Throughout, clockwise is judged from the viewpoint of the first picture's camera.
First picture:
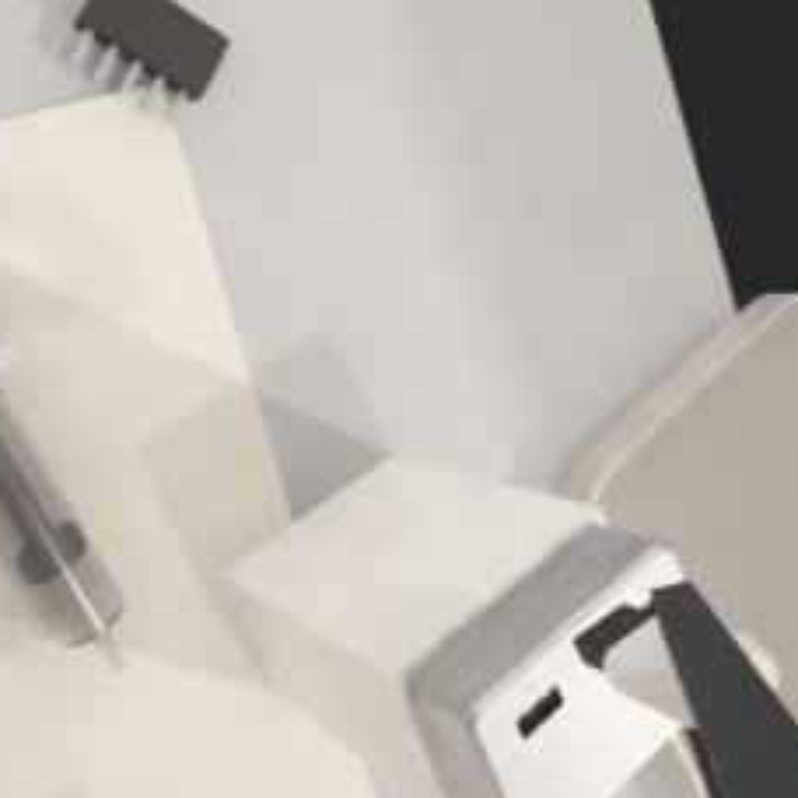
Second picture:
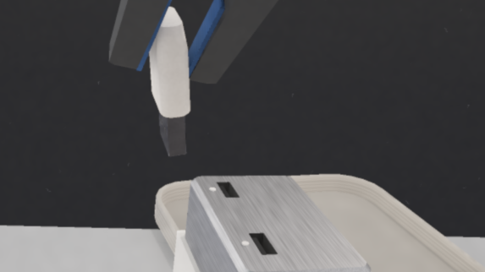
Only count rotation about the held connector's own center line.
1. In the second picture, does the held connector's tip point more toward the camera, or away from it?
away
